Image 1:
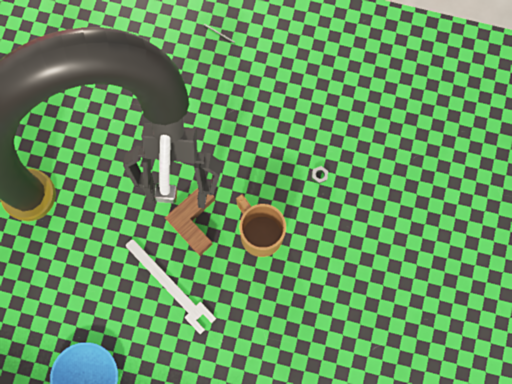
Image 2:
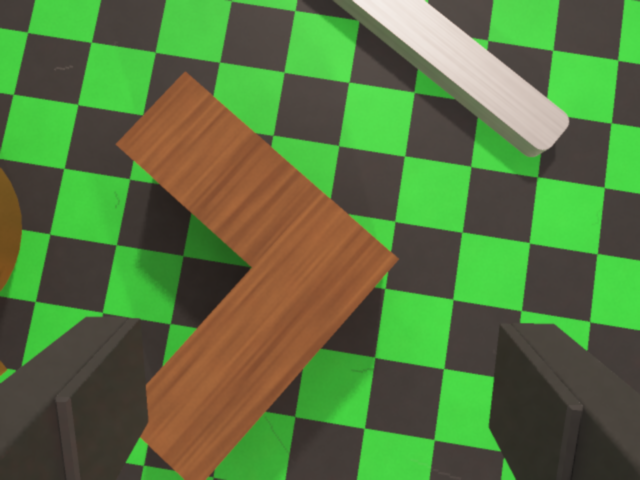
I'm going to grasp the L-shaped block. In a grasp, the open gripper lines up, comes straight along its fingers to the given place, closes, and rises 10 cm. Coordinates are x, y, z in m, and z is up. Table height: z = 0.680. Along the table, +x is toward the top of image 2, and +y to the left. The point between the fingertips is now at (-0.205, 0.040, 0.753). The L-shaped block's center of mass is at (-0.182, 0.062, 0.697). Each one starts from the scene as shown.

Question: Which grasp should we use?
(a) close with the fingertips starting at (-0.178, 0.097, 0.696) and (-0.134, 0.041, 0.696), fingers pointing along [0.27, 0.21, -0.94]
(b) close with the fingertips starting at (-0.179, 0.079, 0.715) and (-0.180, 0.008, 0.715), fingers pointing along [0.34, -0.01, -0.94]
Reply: (a)

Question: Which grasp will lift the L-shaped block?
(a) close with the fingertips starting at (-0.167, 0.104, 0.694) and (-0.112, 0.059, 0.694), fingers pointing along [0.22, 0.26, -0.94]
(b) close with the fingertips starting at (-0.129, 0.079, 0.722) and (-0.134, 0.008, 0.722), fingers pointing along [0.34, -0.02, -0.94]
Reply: (a)

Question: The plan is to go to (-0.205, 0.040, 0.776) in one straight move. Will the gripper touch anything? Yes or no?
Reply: No

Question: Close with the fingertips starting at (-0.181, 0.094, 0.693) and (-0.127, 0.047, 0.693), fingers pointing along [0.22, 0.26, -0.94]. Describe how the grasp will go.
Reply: It's held firmly, and lifts cleanly.

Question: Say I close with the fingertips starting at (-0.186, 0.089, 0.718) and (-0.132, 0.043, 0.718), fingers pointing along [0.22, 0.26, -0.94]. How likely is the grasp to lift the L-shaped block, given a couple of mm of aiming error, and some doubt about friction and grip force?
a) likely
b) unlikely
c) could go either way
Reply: c

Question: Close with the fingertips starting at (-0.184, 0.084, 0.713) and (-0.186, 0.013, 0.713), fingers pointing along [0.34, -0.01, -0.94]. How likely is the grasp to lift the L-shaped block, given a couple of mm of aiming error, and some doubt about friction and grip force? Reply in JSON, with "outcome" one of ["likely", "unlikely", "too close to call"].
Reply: {"outcome": "unlikely"}

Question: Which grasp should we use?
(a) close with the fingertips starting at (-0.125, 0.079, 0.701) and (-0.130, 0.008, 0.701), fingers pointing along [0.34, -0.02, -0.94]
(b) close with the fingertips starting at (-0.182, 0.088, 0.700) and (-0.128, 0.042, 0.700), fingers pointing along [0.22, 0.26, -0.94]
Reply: (b)

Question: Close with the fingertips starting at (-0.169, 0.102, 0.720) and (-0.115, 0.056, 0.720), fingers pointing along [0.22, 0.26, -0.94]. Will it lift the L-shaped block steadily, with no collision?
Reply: No

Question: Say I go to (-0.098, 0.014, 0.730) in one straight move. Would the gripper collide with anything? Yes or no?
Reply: No

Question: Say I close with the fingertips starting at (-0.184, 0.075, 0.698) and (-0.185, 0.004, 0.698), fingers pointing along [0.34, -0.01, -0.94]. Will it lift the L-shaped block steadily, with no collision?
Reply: No

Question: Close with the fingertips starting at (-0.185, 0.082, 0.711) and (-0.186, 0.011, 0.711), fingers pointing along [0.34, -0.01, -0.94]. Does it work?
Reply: No

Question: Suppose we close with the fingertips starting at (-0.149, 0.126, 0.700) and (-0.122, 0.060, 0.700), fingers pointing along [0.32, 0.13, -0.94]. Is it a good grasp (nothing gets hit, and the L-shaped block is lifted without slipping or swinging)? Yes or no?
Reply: No
